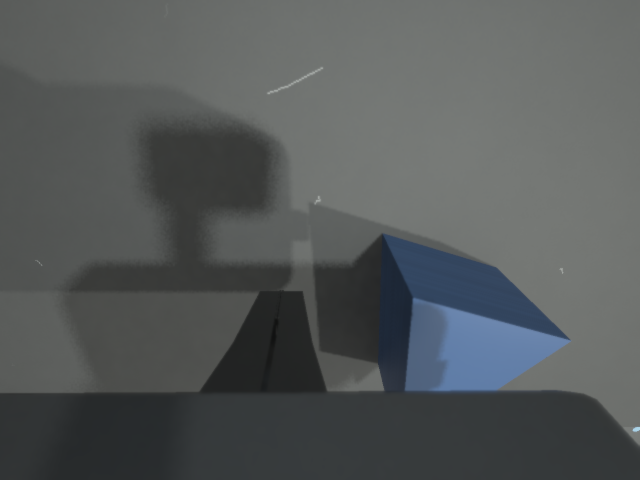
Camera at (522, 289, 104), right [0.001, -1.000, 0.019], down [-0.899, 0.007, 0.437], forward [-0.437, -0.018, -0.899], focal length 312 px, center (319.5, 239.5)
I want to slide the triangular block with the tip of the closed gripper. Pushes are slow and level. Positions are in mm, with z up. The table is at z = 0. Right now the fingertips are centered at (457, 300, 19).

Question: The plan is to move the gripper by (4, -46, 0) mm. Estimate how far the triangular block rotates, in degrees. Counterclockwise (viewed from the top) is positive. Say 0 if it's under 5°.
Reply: -28
